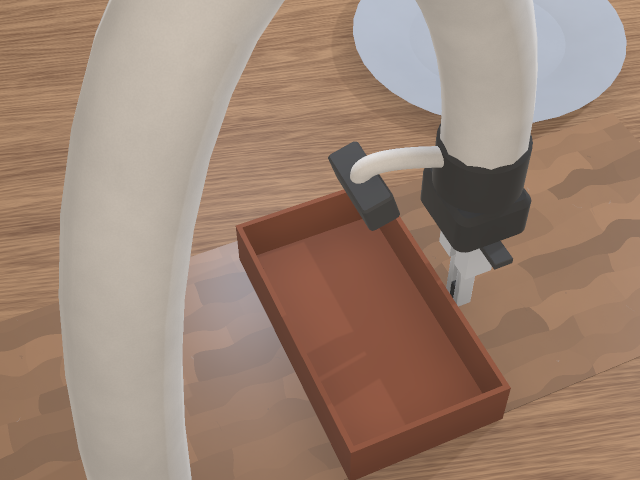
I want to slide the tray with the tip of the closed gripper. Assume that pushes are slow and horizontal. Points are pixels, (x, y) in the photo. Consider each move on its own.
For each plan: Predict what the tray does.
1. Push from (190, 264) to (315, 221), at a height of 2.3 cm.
It slides, and turns clockwise by about 25° (seen from above).
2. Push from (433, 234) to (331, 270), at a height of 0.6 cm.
It slides, and turns counterclockwise by about 25° (seen from above).
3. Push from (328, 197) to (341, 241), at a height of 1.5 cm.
It slides along with almost no turn.
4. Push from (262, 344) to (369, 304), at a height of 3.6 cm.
It slides along with almost no turn.
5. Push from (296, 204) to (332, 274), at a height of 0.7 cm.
It slides along with almost no turn.
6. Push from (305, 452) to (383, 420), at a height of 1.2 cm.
It slides, and turns counterclockwise by about 15° (seen from above).
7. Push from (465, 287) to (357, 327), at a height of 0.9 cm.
It slides along with almost no turn.
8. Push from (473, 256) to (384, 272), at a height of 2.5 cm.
It slides, and turns counterclockwise by about 10° (seen from above).
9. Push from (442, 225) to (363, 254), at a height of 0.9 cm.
It slides, and turns counterclockwise by about 15° (seen from above).
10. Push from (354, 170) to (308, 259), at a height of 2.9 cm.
It slides, and turns counterclockwise by about 15° (seen from above).
